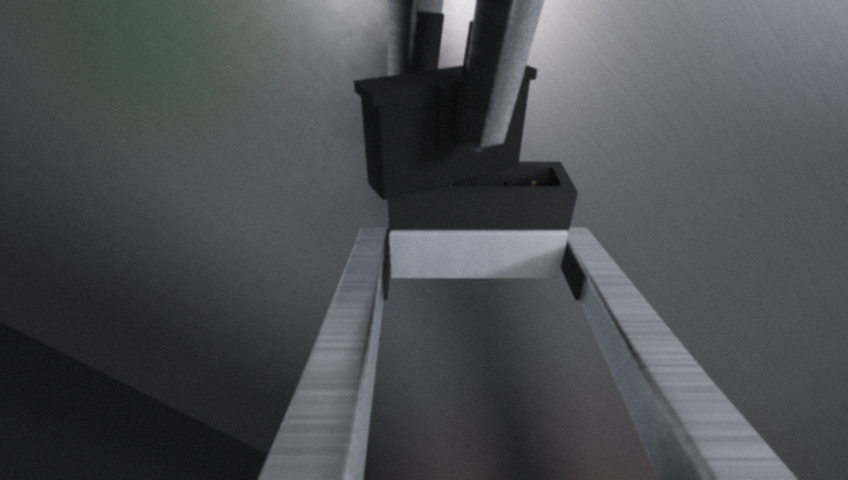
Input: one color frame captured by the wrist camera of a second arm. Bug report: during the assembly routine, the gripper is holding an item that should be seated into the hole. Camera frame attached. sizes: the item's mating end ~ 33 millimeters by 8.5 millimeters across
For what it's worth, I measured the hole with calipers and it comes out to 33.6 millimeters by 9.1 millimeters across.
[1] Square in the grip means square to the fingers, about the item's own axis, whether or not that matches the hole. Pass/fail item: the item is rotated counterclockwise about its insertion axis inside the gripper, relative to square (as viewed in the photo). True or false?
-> False
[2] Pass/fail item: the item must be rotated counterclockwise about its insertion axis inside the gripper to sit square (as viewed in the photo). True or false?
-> True
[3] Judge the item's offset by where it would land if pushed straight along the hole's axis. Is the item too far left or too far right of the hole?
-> left
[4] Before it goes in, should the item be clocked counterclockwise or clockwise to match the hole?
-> clockwise
